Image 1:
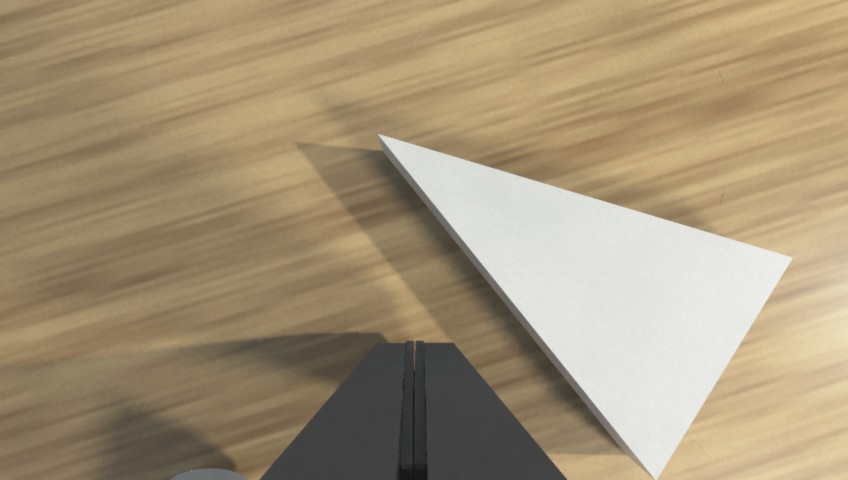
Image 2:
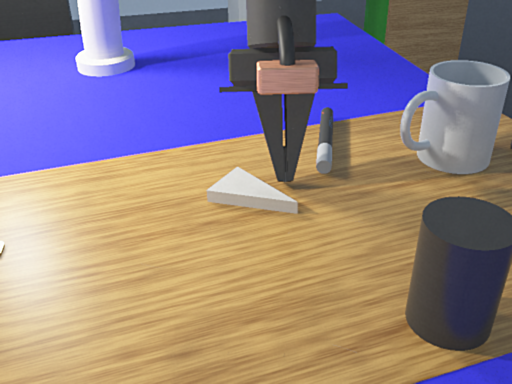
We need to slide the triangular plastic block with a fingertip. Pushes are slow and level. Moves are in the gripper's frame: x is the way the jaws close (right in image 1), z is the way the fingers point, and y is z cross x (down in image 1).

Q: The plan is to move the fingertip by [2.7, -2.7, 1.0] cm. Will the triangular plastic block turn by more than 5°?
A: Yes

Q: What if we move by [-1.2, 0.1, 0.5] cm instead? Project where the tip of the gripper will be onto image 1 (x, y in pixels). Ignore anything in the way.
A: [361, 368]

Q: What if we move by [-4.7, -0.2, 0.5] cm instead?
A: [205, 357]

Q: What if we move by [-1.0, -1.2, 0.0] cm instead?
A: [366, 324]

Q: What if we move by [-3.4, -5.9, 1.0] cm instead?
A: [242, 91]
